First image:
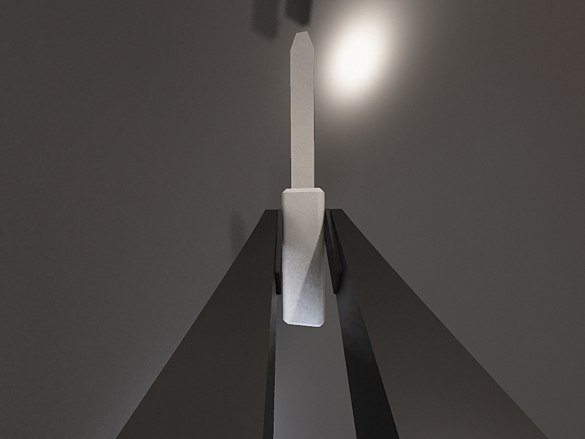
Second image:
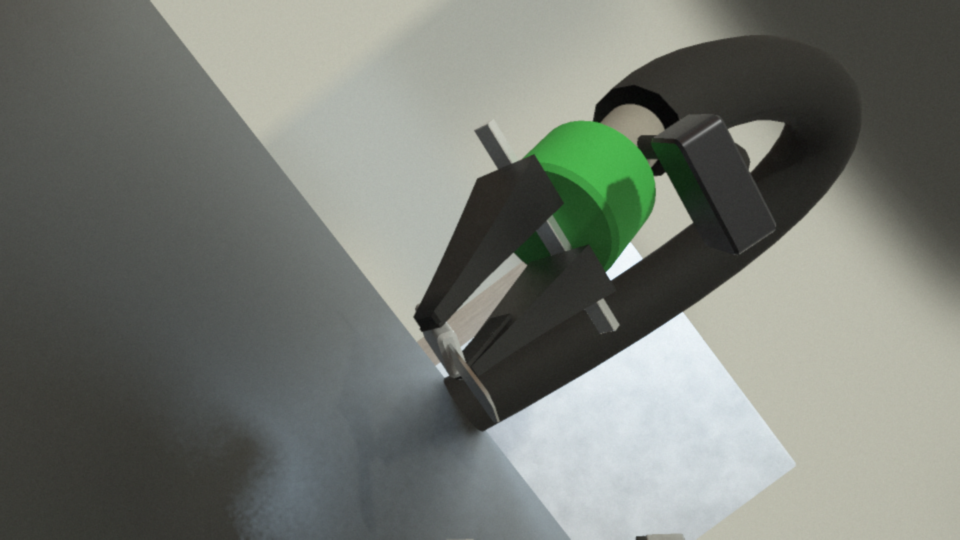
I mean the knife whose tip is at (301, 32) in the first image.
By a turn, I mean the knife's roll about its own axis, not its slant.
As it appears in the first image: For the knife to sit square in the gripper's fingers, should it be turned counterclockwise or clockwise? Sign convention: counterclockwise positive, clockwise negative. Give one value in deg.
-15
